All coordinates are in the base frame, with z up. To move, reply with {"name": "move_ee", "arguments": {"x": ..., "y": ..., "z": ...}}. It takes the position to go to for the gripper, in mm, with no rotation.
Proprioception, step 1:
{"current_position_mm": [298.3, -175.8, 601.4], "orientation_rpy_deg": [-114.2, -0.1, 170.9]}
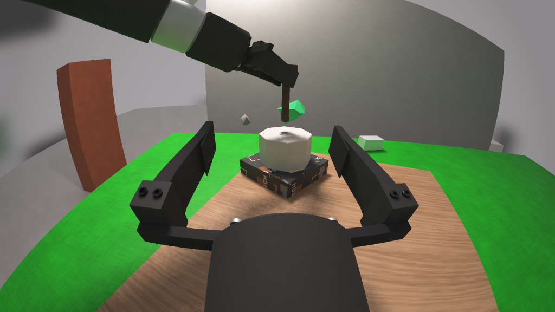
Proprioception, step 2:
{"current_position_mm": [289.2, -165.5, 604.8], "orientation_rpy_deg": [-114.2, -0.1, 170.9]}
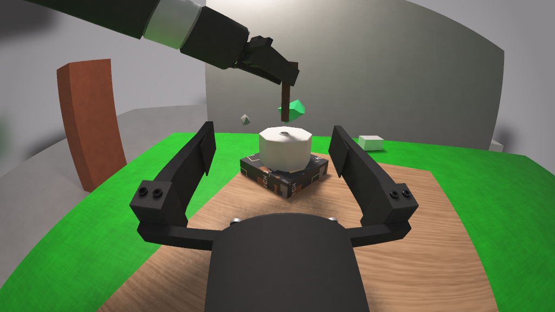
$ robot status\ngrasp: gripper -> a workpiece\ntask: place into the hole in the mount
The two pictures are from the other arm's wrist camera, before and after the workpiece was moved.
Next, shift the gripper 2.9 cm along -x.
{"name": "move_ee", "arguments": {"x": 260.2, "y": -165.5, "z": 604.8}}
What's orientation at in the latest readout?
[-114.2, -0.1, 170.9]
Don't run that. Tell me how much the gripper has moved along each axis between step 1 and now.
[-9.1, 10.3, 3.4]
